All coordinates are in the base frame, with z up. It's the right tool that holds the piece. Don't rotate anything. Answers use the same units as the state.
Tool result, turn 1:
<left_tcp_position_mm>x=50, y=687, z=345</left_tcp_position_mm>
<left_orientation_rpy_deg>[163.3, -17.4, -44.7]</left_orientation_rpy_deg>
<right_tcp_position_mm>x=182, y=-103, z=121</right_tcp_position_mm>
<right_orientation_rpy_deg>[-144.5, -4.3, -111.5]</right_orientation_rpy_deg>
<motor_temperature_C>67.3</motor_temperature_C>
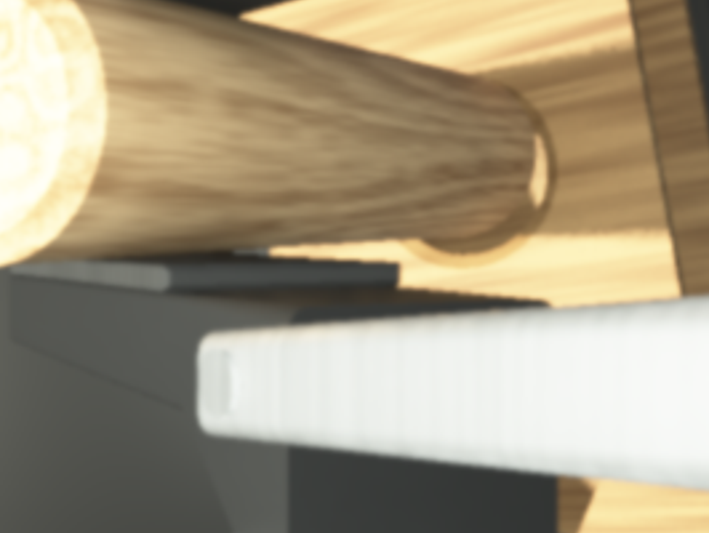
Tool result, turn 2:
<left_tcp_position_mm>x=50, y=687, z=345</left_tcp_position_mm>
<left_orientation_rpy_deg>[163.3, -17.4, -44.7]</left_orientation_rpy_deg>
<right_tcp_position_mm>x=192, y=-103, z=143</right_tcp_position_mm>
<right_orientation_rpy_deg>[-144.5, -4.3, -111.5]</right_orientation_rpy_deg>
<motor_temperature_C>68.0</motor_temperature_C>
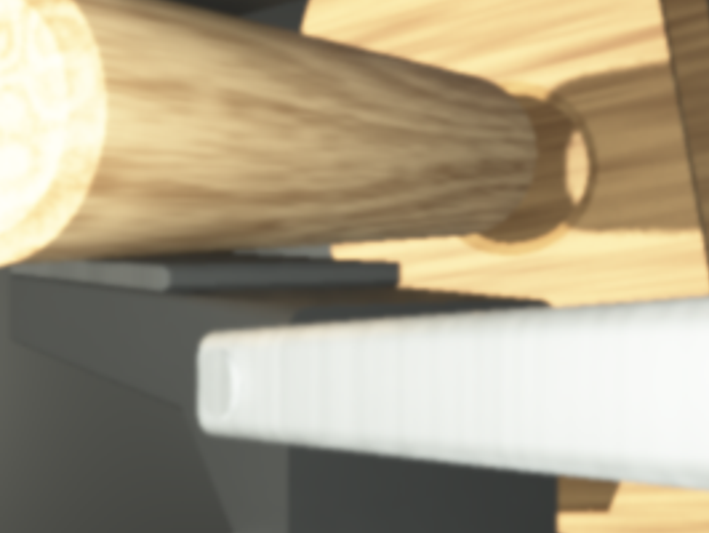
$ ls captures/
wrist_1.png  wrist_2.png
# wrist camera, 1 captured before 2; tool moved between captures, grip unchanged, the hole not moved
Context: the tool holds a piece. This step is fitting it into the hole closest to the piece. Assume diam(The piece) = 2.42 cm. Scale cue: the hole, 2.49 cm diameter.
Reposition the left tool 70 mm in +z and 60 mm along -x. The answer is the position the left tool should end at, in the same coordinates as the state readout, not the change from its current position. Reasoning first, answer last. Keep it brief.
Now at x=50, y=687, z=345
Move by x=-60, y=0, z=70
x: 50 - 60 = -10
y: 687 + 0 = 687
z: 345 + 70 = 415
Answer: x=-10, y=687, z=415
